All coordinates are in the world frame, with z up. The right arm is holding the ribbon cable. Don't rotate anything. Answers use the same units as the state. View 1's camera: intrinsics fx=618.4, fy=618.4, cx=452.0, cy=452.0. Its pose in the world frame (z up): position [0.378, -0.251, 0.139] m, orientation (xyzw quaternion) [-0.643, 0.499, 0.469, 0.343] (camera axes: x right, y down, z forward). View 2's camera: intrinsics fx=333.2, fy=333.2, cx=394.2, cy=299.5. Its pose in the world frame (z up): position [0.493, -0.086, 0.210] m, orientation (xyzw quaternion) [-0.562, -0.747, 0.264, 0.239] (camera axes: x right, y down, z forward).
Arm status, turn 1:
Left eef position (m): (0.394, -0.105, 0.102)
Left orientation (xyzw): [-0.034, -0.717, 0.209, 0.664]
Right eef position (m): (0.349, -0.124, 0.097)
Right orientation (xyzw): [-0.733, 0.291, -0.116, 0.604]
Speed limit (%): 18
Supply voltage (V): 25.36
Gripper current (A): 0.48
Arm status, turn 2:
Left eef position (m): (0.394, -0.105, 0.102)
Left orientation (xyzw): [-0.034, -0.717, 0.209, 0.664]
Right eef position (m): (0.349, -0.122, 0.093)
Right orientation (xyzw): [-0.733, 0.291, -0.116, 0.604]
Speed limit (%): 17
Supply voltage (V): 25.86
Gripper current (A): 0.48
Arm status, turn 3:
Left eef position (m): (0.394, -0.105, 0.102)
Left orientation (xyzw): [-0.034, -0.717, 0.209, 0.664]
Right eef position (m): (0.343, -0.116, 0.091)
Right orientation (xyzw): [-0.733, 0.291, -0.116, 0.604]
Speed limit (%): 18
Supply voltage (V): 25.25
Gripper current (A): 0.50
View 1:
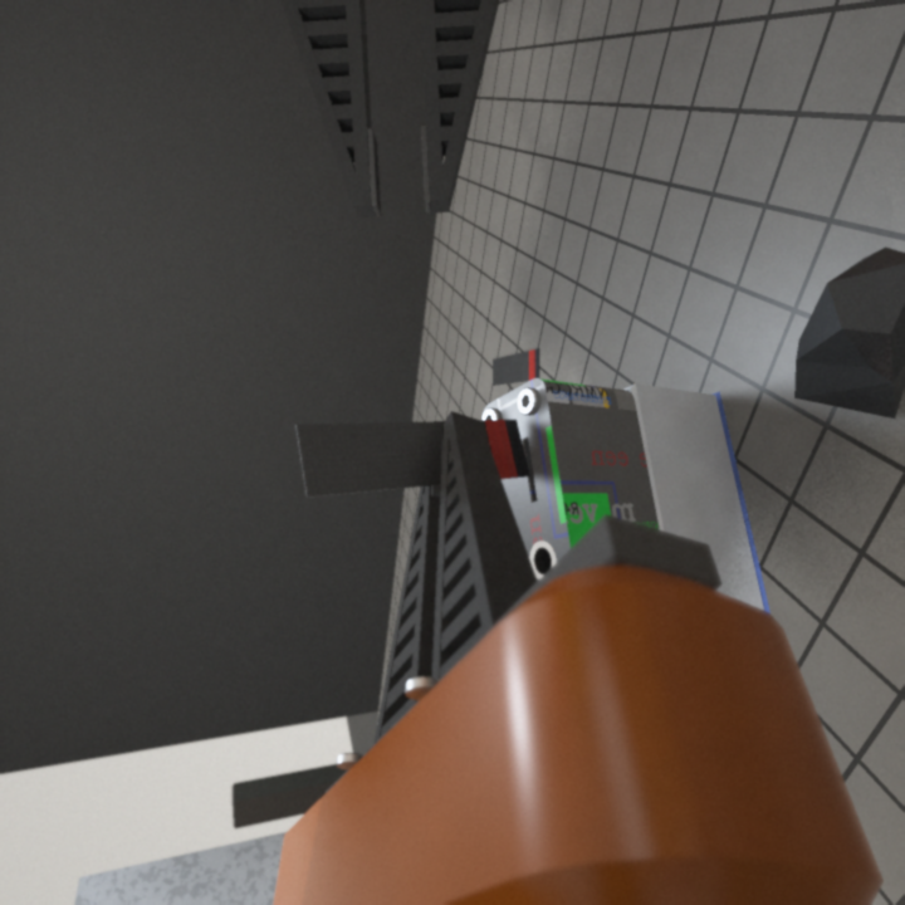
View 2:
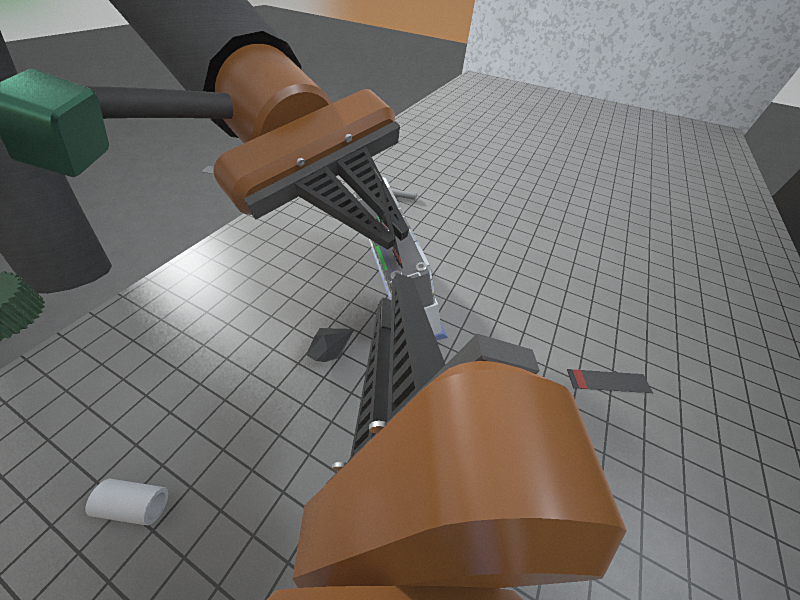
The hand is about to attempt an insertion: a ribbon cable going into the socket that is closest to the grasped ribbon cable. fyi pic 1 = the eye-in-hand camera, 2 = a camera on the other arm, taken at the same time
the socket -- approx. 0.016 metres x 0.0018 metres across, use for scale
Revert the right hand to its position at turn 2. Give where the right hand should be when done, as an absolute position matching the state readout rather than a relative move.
(0.349, -0.122, 0.093)

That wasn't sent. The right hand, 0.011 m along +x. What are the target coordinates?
(0.354, -0.116, 0.091)

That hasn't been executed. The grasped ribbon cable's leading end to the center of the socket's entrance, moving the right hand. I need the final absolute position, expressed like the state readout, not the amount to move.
(0.338, -0.119, 0.090)

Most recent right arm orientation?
[-0.733, 0.291, -0.116, 0.604]
